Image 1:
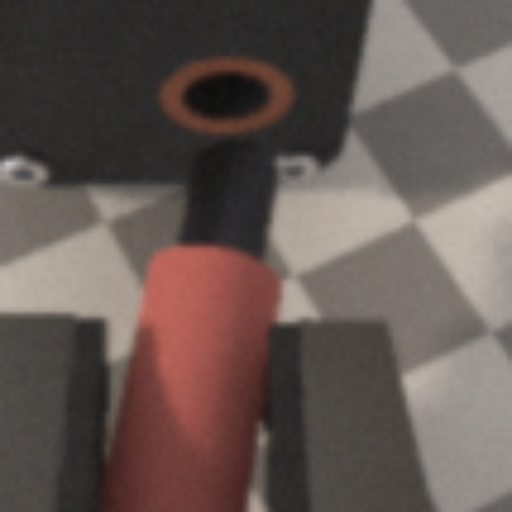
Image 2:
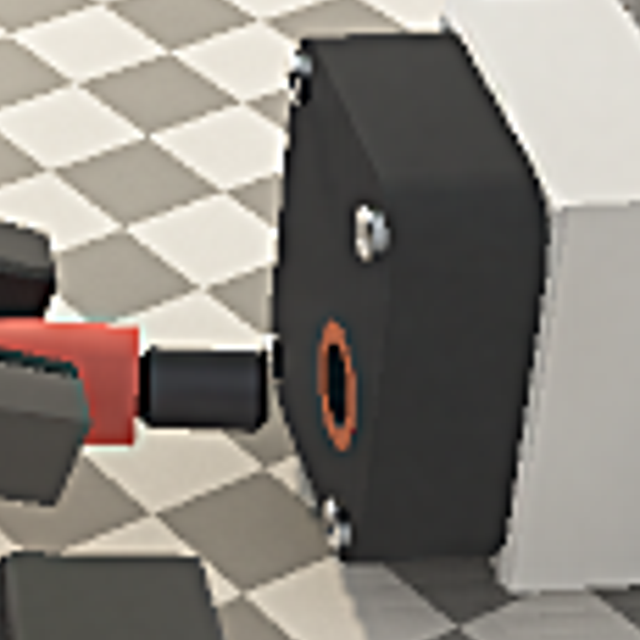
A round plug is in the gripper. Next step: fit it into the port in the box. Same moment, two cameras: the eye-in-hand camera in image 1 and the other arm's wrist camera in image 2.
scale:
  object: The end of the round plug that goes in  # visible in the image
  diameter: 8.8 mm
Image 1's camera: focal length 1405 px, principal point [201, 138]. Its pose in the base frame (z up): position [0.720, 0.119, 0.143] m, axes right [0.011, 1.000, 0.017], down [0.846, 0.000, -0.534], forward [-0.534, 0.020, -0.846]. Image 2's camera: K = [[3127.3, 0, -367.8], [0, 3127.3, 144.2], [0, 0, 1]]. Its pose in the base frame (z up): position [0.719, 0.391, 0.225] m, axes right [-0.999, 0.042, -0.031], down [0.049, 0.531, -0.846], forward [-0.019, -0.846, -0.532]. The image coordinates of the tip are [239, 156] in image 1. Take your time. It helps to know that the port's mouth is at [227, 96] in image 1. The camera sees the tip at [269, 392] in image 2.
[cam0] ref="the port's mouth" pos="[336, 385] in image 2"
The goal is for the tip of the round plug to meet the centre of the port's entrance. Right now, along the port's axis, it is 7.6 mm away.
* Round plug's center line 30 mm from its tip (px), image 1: [186, 434]
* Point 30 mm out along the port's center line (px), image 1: [238, 361]
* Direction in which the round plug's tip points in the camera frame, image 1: [0.17, -0.84, 0.52]
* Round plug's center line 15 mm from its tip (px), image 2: [127, 385]
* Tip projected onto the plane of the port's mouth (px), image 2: [339, 388]
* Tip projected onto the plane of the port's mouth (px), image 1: [236, 95]

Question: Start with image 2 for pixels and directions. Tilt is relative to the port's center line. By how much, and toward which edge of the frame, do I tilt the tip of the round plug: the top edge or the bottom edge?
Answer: 7° toward the top edge

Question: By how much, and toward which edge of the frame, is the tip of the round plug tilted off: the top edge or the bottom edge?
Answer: 7° toward the bottom edge

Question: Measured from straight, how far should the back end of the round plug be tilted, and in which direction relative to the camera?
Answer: 9°, toward the camera

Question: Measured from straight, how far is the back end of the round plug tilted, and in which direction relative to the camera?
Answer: 9°, away from the camera

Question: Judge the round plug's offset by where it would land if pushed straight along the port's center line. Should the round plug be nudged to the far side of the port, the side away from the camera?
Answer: Yes

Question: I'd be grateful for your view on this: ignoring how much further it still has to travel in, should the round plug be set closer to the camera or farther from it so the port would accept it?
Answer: farther

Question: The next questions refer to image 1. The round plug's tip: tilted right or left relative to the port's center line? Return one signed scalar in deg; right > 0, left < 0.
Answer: 12

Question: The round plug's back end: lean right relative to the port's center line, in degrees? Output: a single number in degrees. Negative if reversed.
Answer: -12
